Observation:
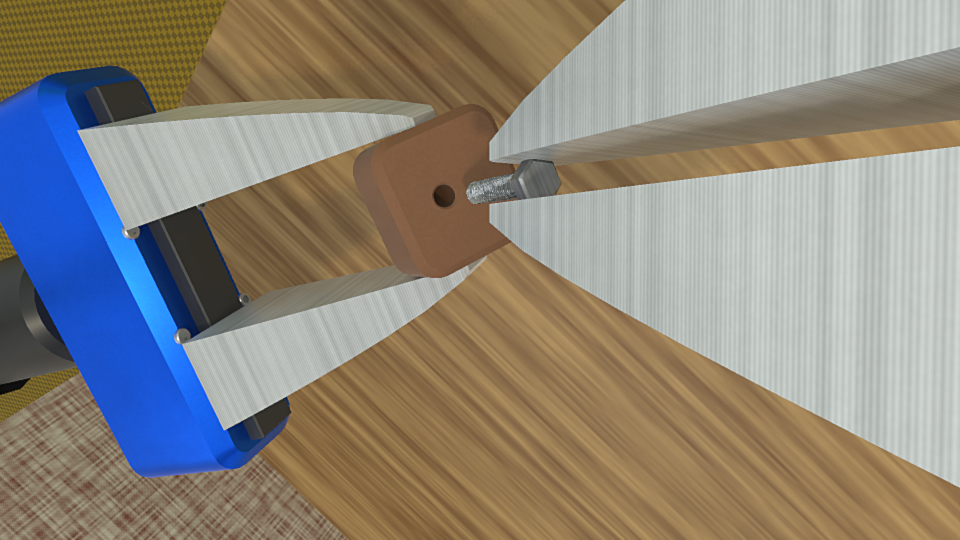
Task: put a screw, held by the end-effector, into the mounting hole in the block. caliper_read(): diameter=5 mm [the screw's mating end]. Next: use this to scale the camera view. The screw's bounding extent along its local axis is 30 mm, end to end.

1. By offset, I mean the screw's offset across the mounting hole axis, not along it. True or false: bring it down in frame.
False

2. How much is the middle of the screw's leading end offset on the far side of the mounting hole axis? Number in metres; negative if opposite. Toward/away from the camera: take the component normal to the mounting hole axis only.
+0.003
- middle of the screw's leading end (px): (476, 192)
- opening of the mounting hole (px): (445, 195)
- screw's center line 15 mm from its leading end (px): (506, 187)
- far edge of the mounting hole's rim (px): (455, 193)
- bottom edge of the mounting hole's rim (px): (447, 207)
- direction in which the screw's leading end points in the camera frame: [-0.40, -0.03, 0.92]
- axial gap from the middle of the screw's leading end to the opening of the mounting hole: 0.012 m
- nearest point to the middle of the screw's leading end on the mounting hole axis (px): (464, 192)
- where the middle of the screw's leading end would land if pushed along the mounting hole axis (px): (456, 196)
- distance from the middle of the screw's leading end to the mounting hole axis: 0.003 m
